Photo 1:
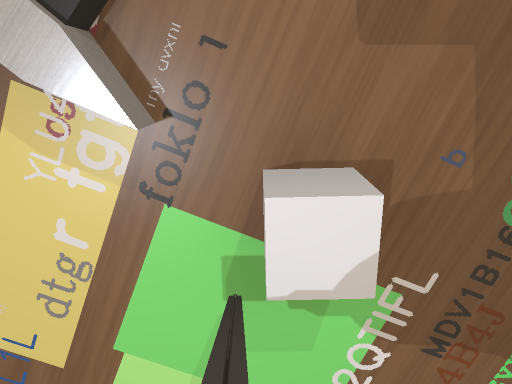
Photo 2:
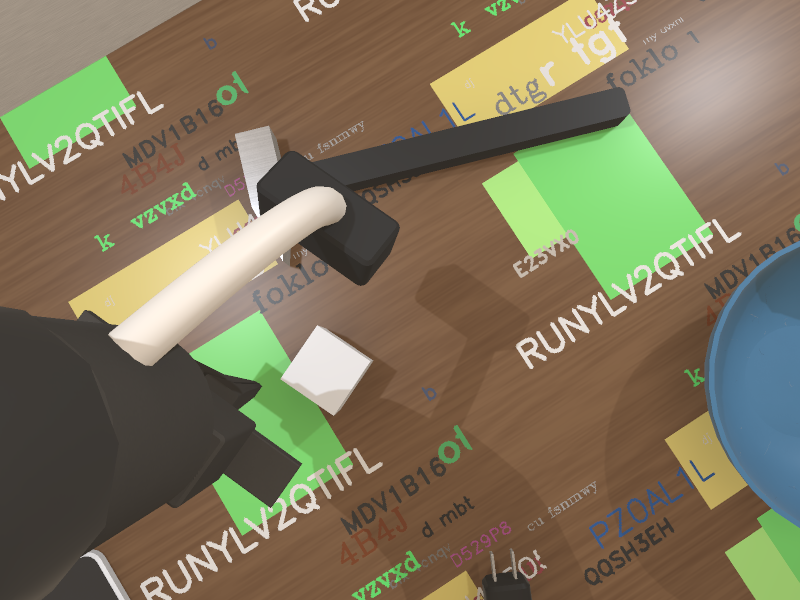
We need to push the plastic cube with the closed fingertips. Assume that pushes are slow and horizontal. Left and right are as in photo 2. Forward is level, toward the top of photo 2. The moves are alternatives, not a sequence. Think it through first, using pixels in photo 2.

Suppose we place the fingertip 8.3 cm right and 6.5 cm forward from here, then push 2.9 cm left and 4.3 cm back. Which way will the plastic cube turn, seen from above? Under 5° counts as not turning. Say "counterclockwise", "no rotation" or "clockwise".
Center of mass: (329, 369)
Path: (386, 286) to (341, 353)
The line of the push goes through the center of mass.
That leaves almost no lever to turn it.
Answer: no rotation

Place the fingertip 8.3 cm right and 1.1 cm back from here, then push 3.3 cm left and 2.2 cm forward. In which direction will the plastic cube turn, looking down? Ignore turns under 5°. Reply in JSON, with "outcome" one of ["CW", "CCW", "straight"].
Center of mass: (329, 369)
Path: (386, 407) to (333, 371)
The line of the push goes through the center of mass.
That leaves almost no lever to turn it.
Answer: {"outcome": "straight"}

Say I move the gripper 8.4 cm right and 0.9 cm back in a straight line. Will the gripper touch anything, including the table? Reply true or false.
Path of the gripper's tip: (255, 388) to (387, 404)
Height above the table: 1.4 cm to 1.4 cm
After 2.5 cm, a finger hits the plastic cube at (287, 384).
Answer: true

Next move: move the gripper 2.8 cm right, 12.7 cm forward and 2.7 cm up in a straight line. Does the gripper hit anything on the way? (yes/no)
Path of the gripper's tip: (255, 388) to (295, 179)
Height above the table: 1.4 cm to 4.1 cm
Nothing is in the way.
Answer: no

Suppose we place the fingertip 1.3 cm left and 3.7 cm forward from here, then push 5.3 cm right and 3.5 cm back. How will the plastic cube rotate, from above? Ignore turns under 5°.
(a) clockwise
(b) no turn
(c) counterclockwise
Center of mass: (329, 369)
Path: (235, 330) to (317, 385)
Looking along the push, its line passes 1.3 cm right of the center of mass.
Pushing on the right turns it counterclockwise.
Answer: c
